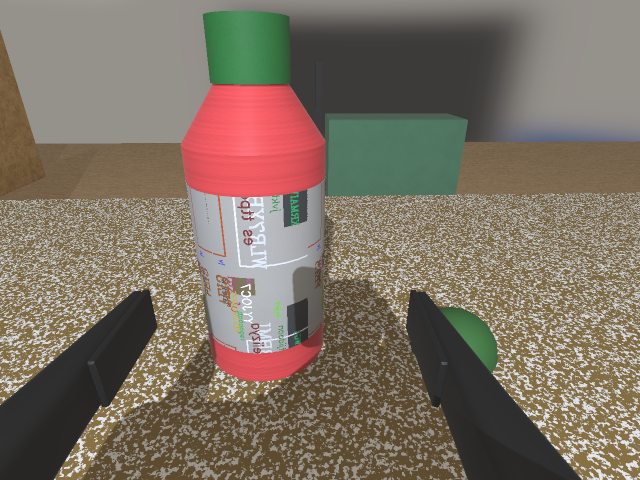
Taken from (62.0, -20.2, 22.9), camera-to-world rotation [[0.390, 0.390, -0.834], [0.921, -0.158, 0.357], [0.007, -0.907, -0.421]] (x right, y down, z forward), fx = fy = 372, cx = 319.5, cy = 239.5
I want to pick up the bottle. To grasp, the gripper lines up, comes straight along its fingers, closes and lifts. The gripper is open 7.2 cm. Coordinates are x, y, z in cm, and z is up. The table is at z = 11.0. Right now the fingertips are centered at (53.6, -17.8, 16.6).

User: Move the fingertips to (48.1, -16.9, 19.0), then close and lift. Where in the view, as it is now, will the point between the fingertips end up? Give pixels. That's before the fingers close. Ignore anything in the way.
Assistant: (257, 177)

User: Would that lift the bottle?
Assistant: Yes

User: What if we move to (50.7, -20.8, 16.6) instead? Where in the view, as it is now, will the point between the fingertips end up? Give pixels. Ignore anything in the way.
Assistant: (164, 281)

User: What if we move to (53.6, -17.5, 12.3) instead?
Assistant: (294, 413)

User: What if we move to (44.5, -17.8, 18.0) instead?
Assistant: (222, 180)

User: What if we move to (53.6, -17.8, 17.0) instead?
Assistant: (280, 296)
